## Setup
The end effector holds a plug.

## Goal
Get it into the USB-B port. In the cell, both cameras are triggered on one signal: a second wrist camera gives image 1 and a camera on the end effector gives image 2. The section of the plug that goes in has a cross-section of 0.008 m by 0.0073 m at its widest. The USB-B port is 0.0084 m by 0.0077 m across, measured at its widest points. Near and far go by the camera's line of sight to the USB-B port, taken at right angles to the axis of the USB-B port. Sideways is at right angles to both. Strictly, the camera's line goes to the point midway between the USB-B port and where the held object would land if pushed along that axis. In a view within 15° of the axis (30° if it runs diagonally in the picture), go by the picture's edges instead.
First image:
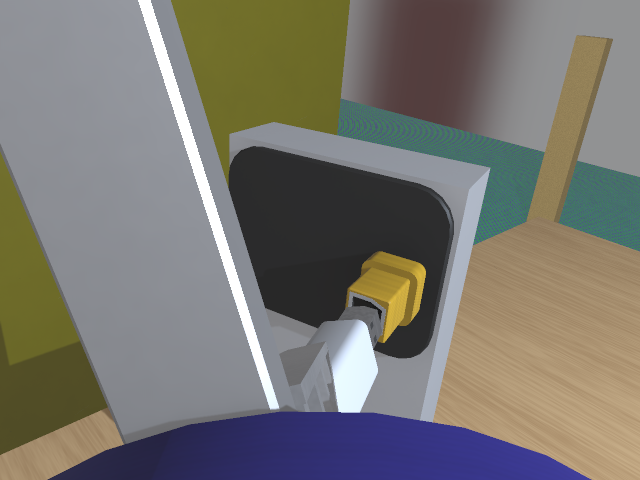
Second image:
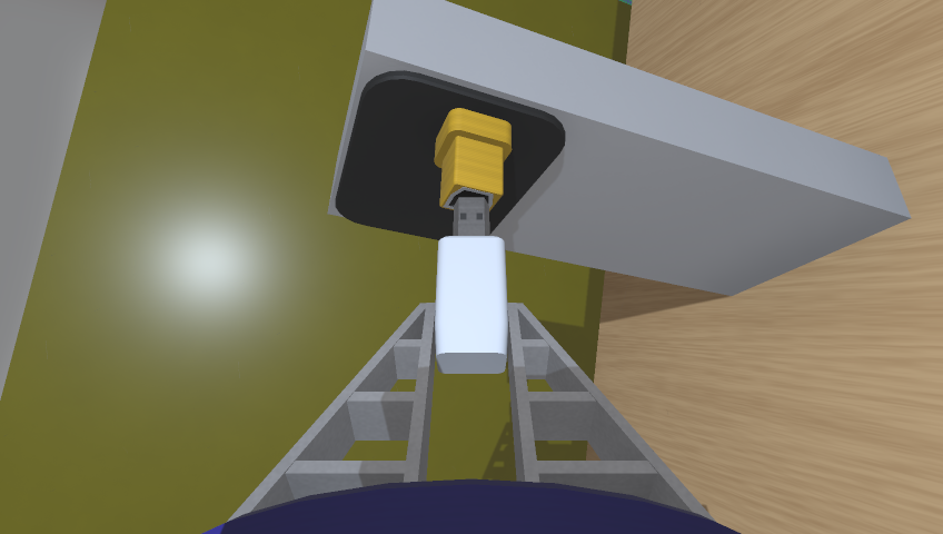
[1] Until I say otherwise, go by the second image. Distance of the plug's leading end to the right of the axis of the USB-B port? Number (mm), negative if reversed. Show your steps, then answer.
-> Tip at [471, 207], USB-B port at [470, 201]
Gap along the axis ≈ 2.1 mm
Pushed straight in, it lands at [471, 199]
Its miss has a component of 1.0 px right
Scale that way ≈ 4.34 px/mm
Offset = 1.0 / 4.34 = 0.2 mm
Final answer: 0.2
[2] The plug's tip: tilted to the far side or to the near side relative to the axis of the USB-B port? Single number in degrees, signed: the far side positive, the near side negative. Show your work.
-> Tip at [471, 207]
30 mm back along its center line: [471, 325]
If it were straight, that would be at [467, 333]
The difference has a component of 6.7 px to the near side
At about 1.6 px/mm, that's 6.7 / 1.6 = 4.2 mm
Its back end leans asin(4.2 / 30) = 8° that way, so its tip points to the far side
Final answer: 8
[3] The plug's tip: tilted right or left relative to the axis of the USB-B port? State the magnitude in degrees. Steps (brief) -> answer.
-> Tip at [471, 207]
30 mm back along its center line: [471, 325]
If it were straight, that would be at [467, 333]
The difference has a component of 3.8 px right
At about 5.03 px/mm, that's 3.8 / 5.03 = 0.8 mm
Its back end leans asin(0.8 / 30) = 2° that way, so its tip points left
Final answer: Left, 2°
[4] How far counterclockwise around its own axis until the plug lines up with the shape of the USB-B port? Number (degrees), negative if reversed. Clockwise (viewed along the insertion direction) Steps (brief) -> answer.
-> Across its tip, its midline runs from [453, 207] to [489, 207]
Matched to the USB-B port, that would run from [454, 203] to [487, 211]
So it's rolled about 21° counterclockwise
Final answer: -21
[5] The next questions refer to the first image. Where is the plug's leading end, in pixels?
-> [365, 320]
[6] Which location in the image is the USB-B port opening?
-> [365, 316]
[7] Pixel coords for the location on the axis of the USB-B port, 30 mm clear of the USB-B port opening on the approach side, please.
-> [301, 386]
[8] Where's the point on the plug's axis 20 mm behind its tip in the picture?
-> [337, 368]
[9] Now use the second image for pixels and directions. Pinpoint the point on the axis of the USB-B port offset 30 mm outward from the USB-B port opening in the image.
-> [466, 325]
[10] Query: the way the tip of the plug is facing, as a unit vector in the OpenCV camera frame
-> [0.00, -0.84, 0.55]
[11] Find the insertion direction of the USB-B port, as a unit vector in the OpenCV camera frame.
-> [0.03, -0.90, 0.43]
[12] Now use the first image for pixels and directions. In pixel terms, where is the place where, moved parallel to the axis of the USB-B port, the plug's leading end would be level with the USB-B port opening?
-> [368, 316]
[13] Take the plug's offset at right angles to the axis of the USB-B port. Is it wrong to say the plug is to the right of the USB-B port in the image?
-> No
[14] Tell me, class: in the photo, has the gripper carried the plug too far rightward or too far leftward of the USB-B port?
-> It has carried it too far rightward.
